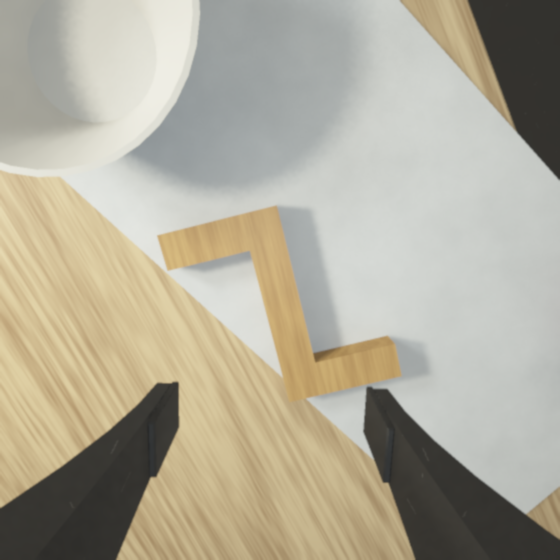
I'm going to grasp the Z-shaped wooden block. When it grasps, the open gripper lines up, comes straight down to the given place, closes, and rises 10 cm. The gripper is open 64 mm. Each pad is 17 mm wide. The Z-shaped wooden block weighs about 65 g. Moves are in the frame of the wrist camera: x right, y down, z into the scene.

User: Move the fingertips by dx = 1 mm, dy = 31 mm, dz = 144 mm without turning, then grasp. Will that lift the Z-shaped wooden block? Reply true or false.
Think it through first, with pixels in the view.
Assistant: Open fingertips: (232, 384) and (322, 386)
Their height above the table: 11 mm
Way in: a finger hits the Z-shaped wooden block at (324, 394).
Answer: false
